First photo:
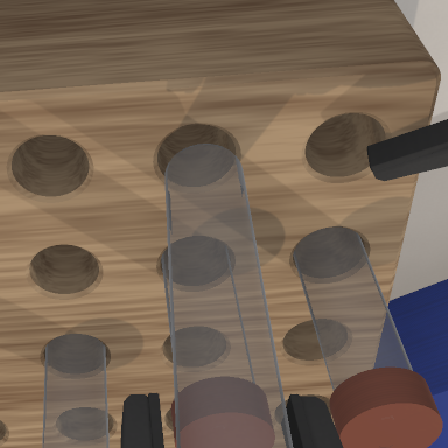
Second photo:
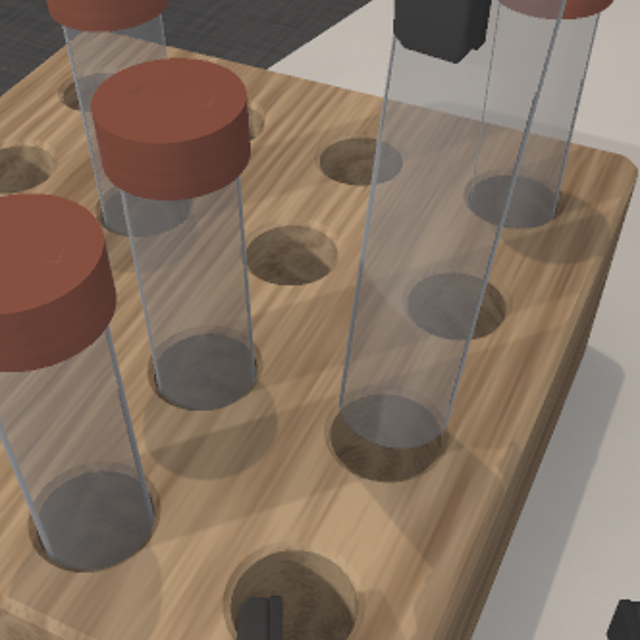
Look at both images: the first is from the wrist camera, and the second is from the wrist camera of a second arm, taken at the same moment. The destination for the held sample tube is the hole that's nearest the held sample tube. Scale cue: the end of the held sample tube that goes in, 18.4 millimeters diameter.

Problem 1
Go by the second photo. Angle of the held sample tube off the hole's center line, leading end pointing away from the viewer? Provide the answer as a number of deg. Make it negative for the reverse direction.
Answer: -2
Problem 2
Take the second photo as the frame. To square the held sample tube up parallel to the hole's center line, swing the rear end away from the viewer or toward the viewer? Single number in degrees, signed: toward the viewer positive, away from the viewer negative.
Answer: 2
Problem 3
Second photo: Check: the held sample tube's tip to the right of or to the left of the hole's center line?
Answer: right
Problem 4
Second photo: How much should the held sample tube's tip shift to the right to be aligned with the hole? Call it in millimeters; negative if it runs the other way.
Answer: -0.9
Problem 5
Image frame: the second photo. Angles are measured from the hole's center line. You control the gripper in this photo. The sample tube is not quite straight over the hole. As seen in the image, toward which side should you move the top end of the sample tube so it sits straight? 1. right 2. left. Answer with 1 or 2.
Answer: 2
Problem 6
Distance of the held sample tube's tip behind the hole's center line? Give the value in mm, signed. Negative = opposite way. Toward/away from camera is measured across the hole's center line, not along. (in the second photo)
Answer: -1.0
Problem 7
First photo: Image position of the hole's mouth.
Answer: (197, 159)
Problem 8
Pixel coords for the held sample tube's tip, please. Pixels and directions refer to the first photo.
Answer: (203, 174)
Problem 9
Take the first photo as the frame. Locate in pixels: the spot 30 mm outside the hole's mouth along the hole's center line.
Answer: (213, 242)
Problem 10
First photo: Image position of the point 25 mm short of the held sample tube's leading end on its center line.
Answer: (211, 240)
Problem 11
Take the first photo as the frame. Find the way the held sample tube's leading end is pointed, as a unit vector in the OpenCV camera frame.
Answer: [0.06, -0.60, 0.80]
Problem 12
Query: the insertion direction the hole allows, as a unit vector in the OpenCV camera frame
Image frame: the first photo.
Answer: [-0.01, -0.65, 0.76]
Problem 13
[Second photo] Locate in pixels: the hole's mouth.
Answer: (386, 431)
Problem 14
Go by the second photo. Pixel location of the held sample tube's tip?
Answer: (393, 409)
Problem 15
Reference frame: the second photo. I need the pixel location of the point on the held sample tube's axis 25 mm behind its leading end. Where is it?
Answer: (417, 296)
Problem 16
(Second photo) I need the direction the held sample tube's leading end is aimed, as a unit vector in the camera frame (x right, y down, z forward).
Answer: [-0.06, 0.68, 0.73]
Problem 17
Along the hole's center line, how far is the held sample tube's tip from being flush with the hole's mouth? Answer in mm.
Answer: 7.4 mm
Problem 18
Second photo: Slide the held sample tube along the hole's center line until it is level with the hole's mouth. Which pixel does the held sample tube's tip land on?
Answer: (391, 436)
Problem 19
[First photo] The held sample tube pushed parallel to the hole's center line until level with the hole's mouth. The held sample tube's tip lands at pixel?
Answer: (199, 155)
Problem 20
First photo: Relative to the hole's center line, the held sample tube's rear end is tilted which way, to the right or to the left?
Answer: left
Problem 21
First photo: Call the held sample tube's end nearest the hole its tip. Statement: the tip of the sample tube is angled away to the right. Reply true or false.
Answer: true
